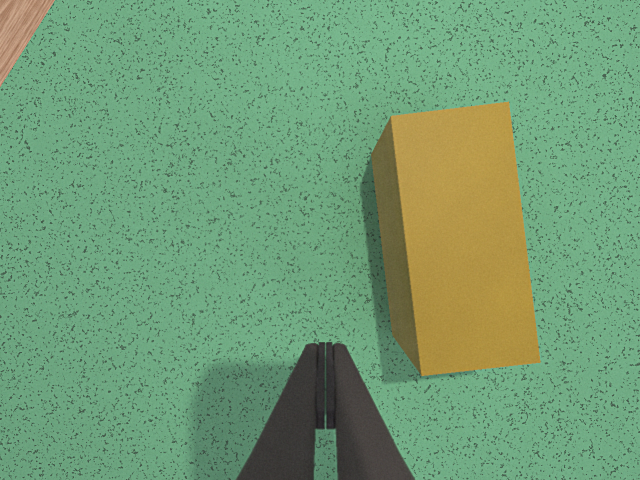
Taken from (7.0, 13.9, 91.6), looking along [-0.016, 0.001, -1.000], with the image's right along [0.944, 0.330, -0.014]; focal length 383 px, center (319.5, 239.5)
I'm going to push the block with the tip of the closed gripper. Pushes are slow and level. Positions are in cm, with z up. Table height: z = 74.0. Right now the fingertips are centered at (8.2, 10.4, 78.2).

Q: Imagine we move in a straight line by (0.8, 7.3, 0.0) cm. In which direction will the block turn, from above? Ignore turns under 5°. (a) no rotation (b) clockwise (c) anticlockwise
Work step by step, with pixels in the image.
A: The push goes from (325, 349) to (415, 159).
In the image, it goes mostly up.
The center of mass is at (440, 239). Projected to the push's height, it's at (453, 239).
The push's line passes left of the center of mass.
Pushing up, left of the center of mass, turns it clockwise.
Answer: b

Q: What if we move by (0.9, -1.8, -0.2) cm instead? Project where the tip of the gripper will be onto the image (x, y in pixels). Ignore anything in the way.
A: (332, 405)

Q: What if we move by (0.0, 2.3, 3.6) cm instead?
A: (355, 303)

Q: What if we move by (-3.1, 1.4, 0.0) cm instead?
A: (256, 282)

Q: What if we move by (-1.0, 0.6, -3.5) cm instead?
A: (307, 306)

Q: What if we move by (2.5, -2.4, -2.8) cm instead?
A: (362, 404)

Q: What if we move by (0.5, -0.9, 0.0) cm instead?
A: (331, 377)
